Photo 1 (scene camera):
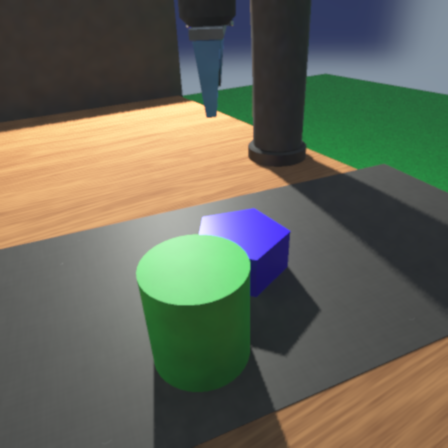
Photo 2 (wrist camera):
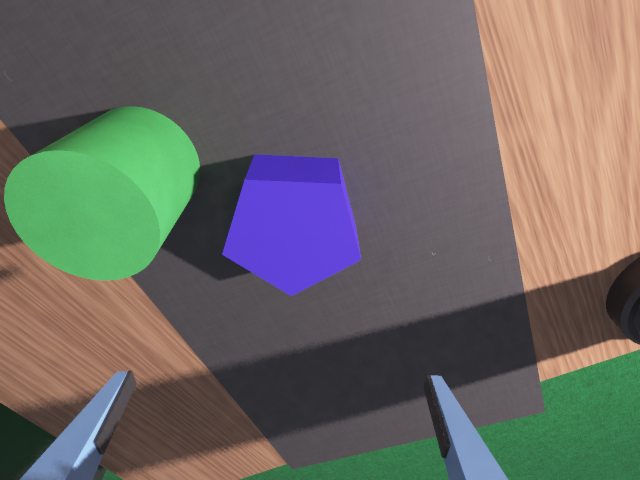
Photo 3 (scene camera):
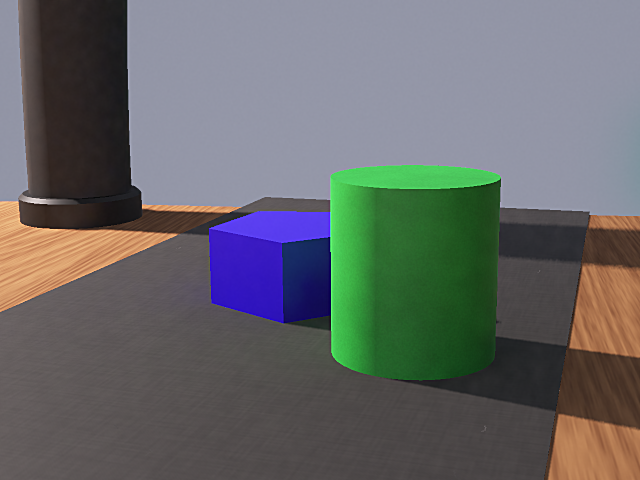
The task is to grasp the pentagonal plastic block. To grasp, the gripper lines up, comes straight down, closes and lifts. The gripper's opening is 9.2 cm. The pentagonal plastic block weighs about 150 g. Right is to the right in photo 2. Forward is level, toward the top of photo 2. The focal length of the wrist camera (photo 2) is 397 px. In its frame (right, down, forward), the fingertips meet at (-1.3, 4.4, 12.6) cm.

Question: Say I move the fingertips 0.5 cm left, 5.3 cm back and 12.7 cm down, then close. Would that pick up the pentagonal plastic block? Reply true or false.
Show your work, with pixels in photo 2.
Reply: Open fingertips: (223, 270) and (363, 272)
Their height above the table: 2.2 cm
Way in: clear.
The fingers overlap it by 1.6 cm from their tips.
They meet a corner or a slope.
That's too steep for friction to hold.
Answer: false

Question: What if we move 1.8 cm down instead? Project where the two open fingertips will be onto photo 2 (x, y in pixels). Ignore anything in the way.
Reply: (154, 334) and (413, 338)

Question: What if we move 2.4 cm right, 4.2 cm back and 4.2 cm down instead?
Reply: (245, 362) and (443, 365)
